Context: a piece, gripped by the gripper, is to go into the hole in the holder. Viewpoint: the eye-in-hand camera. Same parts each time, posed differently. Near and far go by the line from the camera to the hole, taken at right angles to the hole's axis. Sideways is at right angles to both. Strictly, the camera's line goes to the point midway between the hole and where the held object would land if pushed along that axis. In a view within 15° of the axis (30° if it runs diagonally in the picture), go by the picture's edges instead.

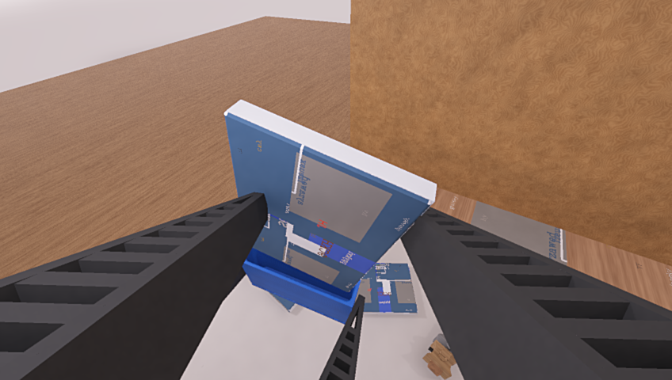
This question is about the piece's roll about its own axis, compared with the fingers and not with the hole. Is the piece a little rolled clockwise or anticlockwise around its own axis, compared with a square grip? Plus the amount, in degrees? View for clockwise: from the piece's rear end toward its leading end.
clockwise, 20°
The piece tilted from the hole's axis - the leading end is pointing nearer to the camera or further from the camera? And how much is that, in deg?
further, 8°
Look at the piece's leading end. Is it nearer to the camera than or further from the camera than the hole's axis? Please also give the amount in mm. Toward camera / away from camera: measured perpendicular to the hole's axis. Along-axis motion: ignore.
further, 1.4 mm
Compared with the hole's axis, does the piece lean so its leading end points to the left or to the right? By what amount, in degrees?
left, 9°
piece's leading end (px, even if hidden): [299, 261]
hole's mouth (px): [298, 270]

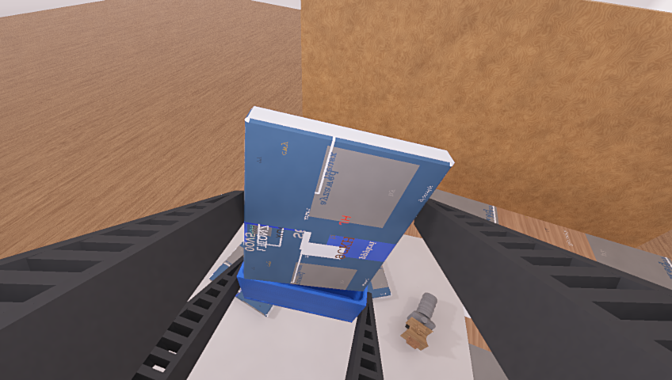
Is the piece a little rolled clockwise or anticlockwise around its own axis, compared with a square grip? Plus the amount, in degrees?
anticlockwise, 2°
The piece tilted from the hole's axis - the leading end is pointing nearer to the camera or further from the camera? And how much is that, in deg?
nearer, 7°
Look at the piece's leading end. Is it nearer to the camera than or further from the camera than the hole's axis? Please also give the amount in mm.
nearer, 3.1 mm
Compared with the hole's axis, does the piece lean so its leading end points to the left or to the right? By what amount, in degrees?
left, 4°
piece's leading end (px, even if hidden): [306, 278]
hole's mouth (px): [305, 276]

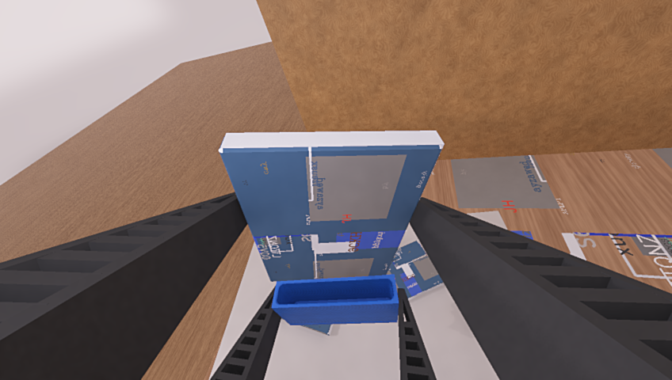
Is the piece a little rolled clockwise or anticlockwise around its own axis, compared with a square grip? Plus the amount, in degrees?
anticlockwise, 5°
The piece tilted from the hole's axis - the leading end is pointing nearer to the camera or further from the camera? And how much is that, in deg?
further, 5°
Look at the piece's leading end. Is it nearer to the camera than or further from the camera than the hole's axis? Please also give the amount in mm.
further, 7.0 mm
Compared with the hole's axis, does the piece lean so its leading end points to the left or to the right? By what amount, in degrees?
left, 10°
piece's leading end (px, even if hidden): [329, 271]
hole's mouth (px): [333, 291]

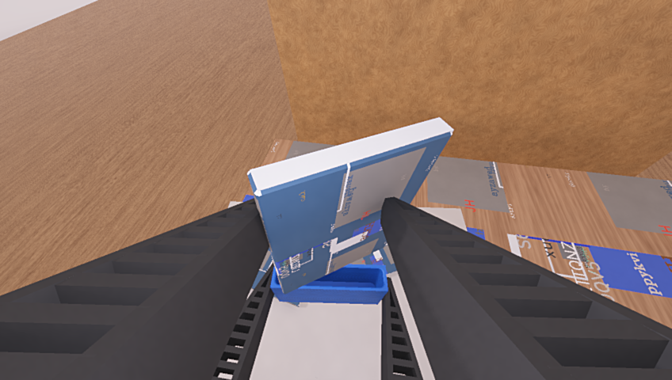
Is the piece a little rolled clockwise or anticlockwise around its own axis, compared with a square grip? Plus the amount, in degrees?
anticlockwise, 28°
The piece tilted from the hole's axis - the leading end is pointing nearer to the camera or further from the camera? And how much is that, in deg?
nearer, 1°
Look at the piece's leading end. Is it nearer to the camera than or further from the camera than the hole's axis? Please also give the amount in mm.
further, 2.4 mm
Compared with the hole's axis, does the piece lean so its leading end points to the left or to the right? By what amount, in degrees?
left, 3°
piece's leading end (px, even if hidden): [335, 262]
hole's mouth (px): [329, 276]
